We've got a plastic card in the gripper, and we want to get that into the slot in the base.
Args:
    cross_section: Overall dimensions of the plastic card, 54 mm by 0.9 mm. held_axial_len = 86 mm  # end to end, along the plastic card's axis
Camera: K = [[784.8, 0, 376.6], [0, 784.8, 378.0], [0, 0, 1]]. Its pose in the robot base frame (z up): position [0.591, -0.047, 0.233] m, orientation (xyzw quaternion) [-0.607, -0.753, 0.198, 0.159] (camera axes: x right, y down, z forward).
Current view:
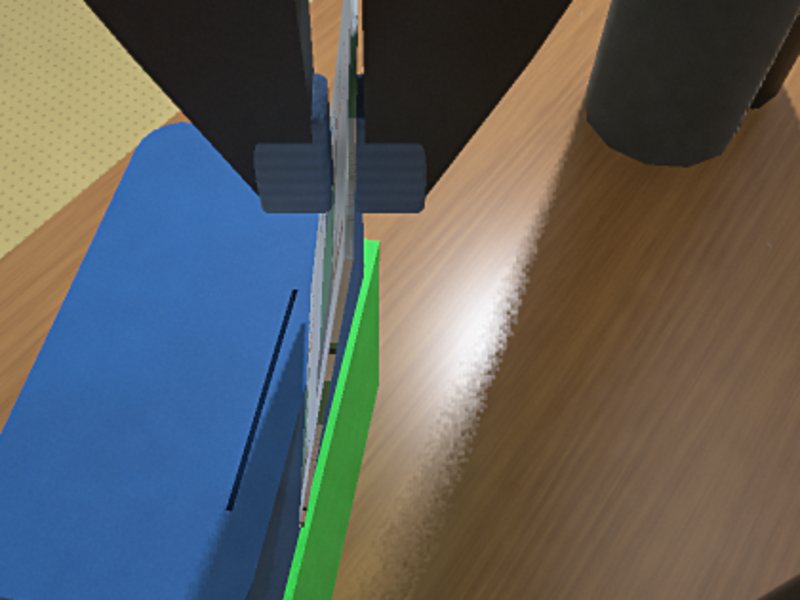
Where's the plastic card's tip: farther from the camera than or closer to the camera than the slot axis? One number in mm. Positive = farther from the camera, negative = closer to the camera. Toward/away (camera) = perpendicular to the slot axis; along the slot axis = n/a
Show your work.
Tip at (307,399), slot at (264,391)
Gap along the axis ≈ 4.6 mm
Pushed straight in, it lands at (309,410)
Its miss has a component of 27.7 px closer to the camera
Scale that way ≈ 4.15 px/mm
Offset = 27.7 / 4.15 = 6.7 mm
Final answer: -6.7
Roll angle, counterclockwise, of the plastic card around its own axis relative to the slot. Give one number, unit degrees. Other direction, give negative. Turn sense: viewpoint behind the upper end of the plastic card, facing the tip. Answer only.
+11
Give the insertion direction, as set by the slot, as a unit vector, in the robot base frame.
[0.00, 0.00, -1.00]
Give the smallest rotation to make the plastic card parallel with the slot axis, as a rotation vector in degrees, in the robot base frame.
[8, 0, 0]
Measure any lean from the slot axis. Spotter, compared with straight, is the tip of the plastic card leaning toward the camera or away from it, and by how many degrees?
Away from the camera, 4°
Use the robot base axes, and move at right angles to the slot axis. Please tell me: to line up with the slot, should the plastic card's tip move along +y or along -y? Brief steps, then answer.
Move right ≈ -8.4 mm, along [-0.44, 0.90, 0.00]
Move farther from the camera ≈ 6.7 mm, along [-0.90, -0.44, 0.00]
y: -8.4 × 0.9 + 6.7 × -0.44 = -10.5 mm
Final answer: -y
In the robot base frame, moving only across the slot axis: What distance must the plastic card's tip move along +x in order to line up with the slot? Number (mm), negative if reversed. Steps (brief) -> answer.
Move right ≈ -8.4 mm, along [-0.44, 0.90, 0.00]
Move farther from the camera ≈ 6.7 mm, along [-0.90, -0.44, 0.00]
x: -8.4 × -0.44 + 6.7 × -0.9 = -2.3 mm
Final answer: -2.3
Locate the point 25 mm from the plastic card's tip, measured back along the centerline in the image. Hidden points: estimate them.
(316,338)
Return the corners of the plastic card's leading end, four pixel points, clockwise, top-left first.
(310,295), (314,295), (304,520), (299,520)
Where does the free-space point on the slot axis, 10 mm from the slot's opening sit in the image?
(258,367)
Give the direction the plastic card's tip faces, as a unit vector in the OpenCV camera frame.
[-0.14, 0.46, 0.88]
